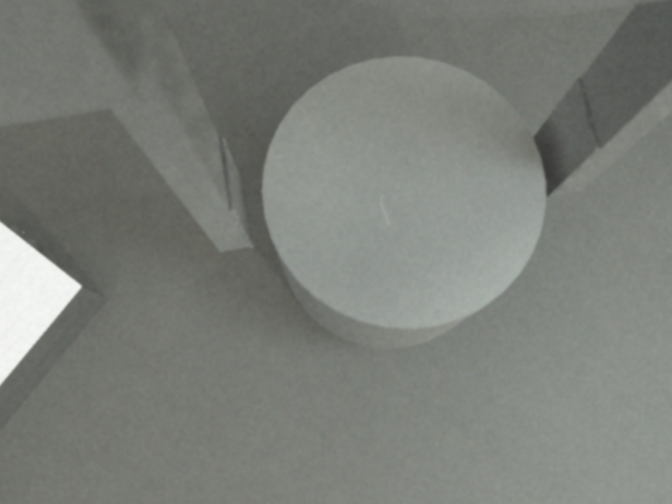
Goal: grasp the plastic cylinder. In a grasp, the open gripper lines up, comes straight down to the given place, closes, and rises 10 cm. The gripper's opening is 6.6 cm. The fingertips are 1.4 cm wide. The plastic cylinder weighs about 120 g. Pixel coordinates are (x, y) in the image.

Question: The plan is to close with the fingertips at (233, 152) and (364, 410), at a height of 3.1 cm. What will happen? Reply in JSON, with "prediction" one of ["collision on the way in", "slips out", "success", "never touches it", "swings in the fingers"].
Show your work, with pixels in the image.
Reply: Way in: clear.
The fingers overlap it by 2.0 cm from their tips.
They meet a corner or a slope.
That's too steep for friction to hold.
Answer: {"prediction": "slips out"}
